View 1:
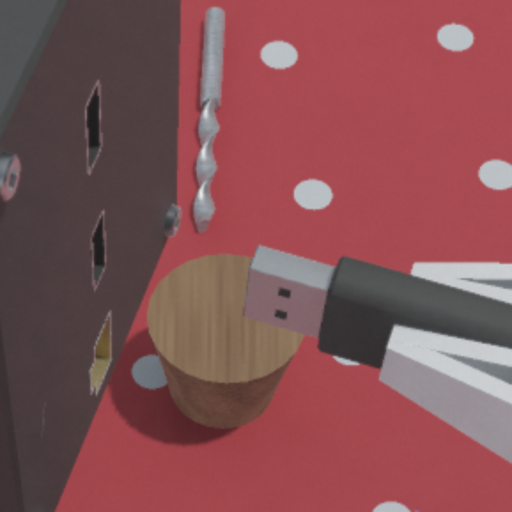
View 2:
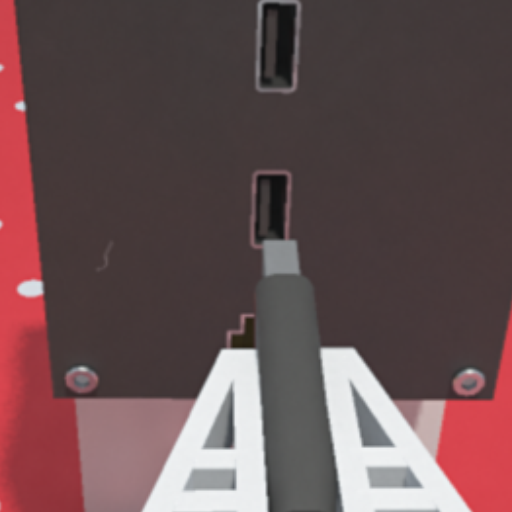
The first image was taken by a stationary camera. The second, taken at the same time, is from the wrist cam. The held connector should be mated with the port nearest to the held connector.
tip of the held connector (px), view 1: (249, 281)
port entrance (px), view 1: (98, 251)
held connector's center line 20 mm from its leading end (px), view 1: (380, 319)
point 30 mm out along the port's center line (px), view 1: (290, 303)
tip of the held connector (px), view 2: (278, 277)
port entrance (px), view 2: (270, 210)
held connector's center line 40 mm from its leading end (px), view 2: (295, 480)
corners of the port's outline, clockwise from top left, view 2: (256, 173), (288, 174), (284, 245), (253, 245)
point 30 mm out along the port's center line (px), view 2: (279, 318)
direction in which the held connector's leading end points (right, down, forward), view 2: [-0.02, -0.64, 0.77]
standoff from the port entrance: 23.5 mm
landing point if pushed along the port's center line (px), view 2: (271, 195)
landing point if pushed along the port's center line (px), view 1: (98, 240)
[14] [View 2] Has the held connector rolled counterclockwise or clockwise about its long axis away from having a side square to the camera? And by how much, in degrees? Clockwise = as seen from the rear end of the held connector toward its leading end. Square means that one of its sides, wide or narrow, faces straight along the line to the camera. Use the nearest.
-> clockwise, 5°
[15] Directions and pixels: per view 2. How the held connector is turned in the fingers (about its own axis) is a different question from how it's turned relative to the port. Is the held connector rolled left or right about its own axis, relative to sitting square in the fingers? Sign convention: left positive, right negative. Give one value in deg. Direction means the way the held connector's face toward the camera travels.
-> 0
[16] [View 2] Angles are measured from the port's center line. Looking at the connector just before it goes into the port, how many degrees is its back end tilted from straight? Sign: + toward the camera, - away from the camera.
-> -2°
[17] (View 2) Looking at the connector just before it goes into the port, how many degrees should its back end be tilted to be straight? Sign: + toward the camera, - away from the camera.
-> +2°
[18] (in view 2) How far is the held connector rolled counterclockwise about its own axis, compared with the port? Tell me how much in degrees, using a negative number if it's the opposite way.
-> 1
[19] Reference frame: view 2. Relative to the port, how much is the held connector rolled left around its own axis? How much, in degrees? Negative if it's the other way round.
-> 1
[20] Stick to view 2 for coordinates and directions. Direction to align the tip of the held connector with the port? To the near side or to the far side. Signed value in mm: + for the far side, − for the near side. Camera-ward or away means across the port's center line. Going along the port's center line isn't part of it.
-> 2.5
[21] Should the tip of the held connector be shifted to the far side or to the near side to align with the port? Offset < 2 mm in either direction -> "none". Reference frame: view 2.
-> far side
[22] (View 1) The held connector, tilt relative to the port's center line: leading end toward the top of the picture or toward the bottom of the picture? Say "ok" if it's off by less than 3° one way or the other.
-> ok
